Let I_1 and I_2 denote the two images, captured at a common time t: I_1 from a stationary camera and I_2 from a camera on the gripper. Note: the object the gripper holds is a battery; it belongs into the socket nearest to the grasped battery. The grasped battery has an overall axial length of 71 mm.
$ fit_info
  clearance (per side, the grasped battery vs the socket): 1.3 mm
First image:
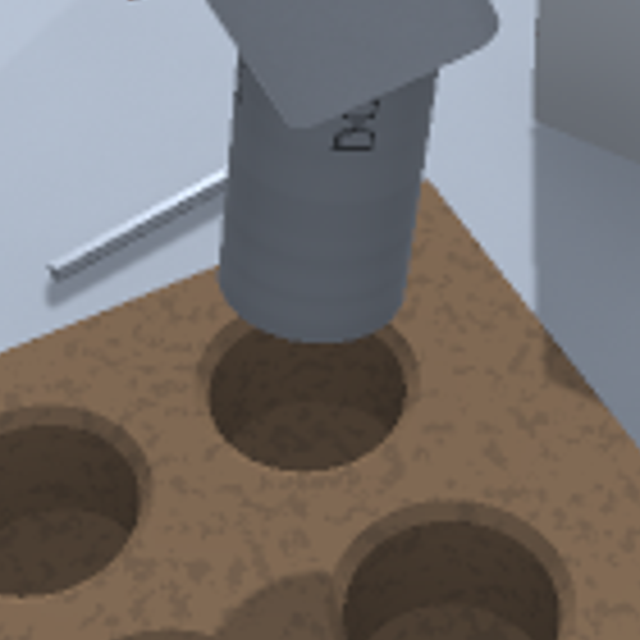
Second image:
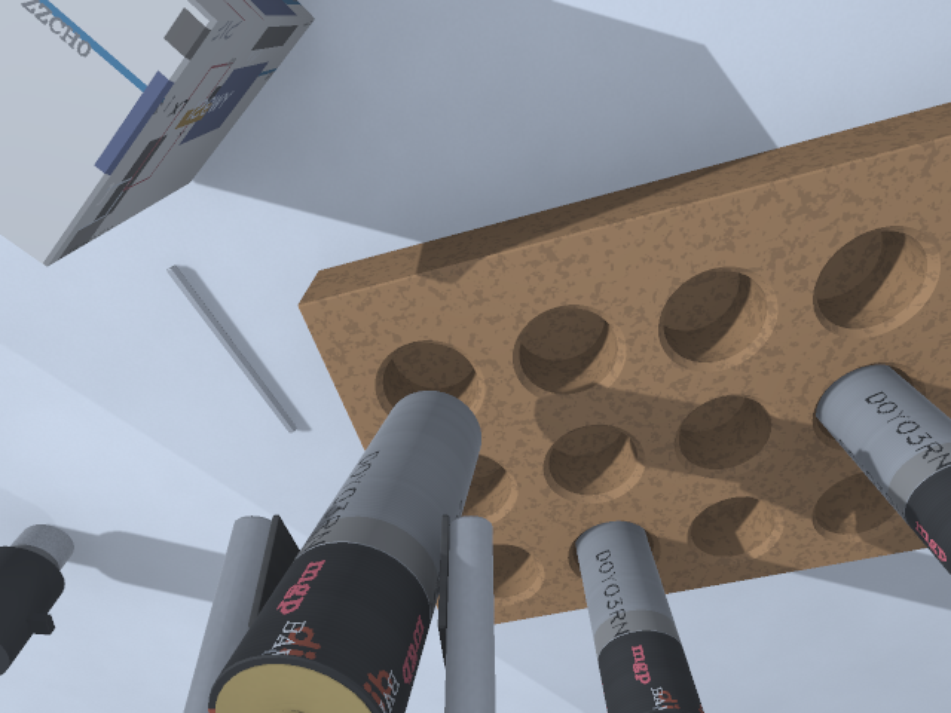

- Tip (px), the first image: (311, 284)
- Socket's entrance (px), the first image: (306, 382)
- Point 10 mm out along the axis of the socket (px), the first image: (303, 327)
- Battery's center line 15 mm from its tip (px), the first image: (324, 175)
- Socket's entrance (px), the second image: (430, 388)
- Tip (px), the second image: (433, 434)
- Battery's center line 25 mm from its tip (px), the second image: (404, 499)
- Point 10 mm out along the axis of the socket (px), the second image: (427, 412)
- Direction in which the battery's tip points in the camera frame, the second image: [0.14, -0.34, 0.93]
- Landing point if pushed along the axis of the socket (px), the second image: (438, 385)
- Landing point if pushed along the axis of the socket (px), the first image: (318, 394)
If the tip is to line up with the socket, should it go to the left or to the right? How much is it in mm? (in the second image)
Left, 2.0 mm
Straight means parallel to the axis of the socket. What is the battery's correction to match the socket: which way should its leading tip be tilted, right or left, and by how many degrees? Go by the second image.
Left, 9 degrees
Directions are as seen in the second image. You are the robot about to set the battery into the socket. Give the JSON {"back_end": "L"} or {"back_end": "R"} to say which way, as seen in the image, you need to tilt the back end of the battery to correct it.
{"back_end": "R"}
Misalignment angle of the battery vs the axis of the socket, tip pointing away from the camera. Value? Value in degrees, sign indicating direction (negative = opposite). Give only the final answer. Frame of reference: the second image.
9
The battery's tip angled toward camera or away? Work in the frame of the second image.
away
